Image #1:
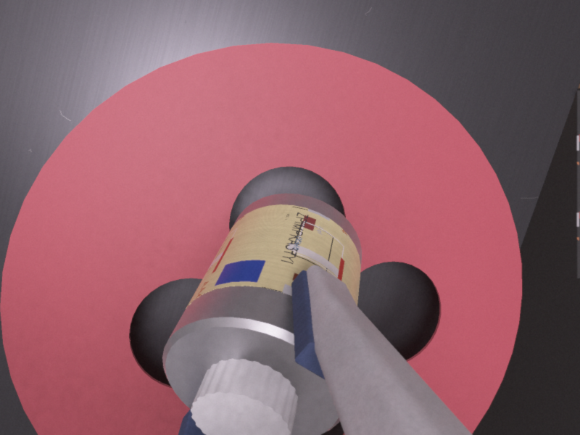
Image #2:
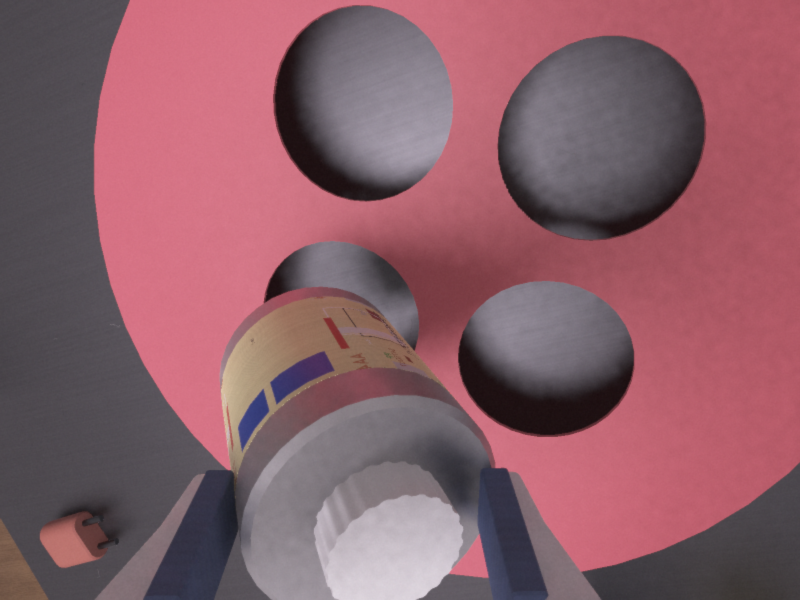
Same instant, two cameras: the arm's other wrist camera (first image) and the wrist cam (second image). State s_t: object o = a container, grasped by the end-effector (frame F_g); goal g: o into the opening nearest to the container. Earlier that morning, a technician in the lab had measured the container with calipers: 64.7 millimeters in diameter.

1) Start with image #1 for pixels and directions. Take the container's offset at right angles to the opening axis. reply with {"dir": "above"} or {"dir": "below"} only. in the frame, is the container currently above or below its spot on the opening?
{"dir": "below"}
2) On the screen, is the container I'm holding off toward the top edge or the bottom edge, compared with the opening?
bottom
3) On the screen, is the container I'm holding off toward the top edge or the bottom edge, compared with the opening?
bottom
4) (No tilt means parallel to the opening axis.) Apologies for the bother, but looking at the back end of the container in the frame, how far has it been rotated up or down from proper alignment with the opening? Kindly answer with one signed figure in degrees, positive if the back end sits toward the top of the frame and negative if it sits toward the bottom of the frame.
-24°
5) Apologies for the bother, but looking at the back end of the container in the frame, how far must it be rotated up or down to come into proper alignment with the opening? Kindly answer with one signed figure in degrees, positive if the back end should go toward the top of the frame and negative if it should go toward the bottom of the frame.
+24°
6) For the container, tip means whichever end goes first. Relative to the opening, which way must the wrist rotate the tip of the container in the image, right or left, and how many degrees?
Left, 19 degrees
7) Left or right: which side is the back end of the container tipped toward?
Left
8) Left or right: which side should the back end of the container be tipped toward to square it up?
Right
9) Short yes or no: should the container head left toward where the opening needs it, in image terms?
No
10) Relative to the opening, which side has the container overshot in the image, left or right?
Left
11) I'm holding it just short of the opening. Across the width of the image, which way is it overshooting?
To the left.
